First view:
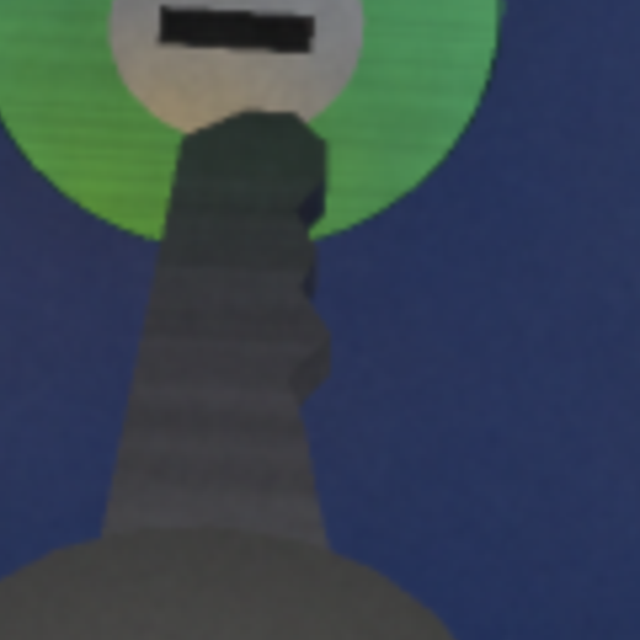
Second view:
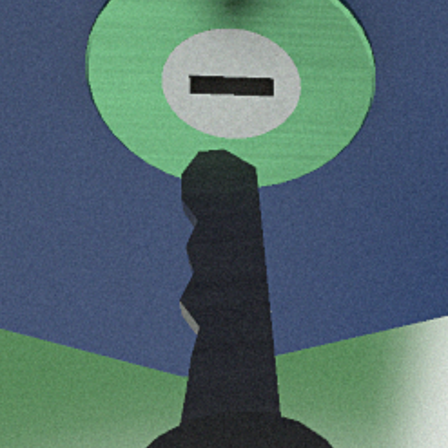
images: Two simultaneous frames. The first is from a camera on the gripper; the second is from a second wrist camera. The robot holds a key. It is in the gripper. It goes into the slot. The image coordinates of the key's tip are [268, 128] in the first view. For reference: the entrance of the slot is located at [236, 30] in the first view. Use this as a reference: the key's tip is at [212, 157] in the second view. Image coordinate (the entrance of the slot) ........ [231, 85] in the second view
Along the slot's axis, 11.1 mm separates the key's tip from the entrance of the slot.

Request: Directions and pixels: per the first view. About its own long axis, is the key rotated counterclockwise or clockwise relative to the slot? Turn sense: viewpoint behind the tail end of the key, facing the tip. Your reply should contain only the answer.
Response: Counterclockwise
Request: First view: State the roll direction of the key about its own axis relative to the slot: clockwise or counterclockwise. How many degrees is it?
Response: 4° counterclockwise
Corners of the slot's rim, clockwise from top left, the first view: [160, 5], [315, 15], [311, 54], [157, 44]
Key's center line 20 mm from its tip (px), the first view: [241, 367]
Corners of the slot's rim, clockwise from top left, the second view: [188, 74], [273, 77], [273, 96], [189, 93]
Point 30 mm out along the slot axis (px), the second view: [216, 305]
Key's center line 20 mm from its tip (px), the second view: [222, 314]
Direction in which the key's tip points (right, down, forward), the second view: [-0.12, -0.76, 0.64]
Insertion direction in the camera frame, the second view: [-0.02, -0.76, 0.65]
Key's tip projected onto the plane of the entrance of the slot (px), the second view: [218, 85]
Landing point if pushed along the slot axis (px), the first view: [260, 30]
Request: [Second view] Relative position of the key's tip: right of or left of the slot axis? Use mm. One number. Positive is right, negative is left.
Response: -1
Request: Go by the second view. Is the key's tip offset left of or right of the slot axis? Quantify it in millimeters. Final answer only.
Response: 1 mm left
